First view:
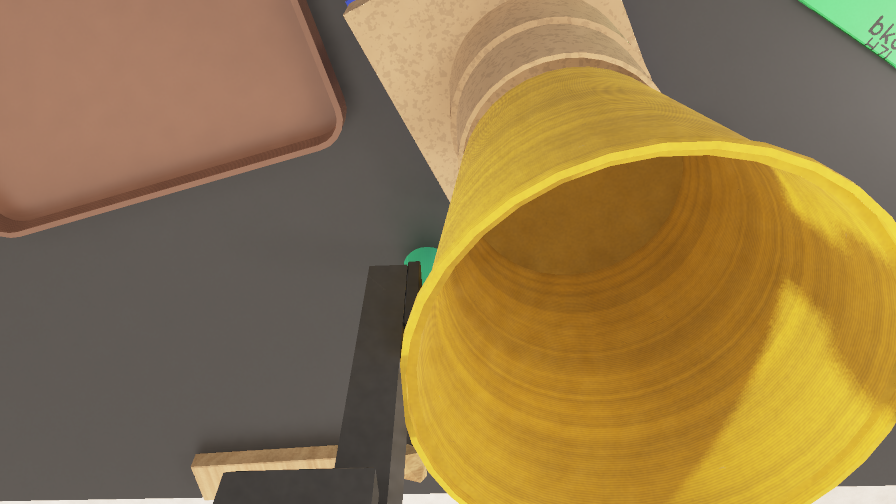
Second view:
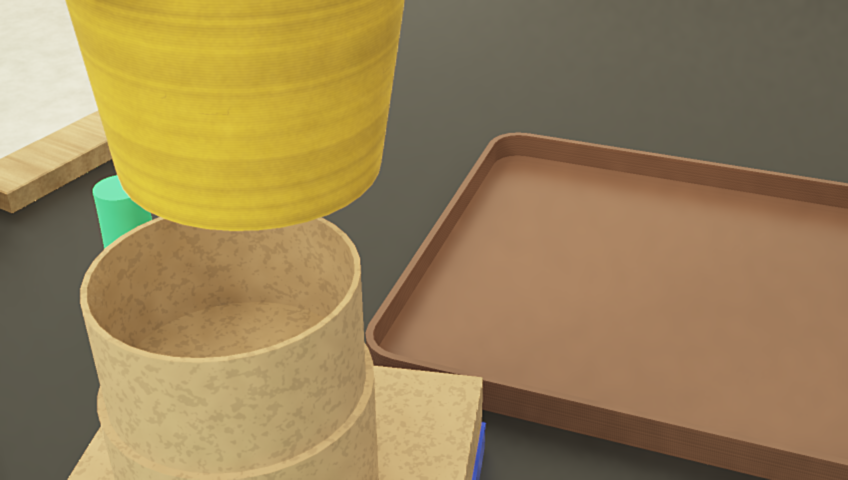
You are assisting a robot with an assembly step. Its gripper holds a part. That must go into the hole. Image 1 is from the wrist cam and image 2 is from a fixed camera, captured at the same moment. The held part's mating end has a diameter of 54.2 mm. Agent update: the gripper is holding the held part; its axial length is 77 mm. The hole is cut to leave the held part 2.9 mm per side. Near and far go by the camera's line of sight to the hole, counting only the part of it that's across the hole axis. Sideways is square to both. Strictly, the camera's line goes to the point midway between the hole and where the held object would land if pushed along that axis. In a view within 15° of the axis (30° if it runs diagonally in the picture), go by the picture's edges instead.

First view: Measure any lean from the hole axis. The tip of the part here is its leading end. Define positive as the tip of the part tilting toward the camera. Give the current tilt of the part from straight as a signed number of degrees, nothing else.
-3

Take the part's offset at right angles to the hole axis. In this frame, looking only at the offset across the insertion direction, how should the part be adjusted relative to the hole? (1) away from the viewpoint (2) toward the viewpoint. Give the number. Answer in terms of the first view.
1

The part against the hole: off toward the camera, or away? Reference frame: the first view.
toward the camera
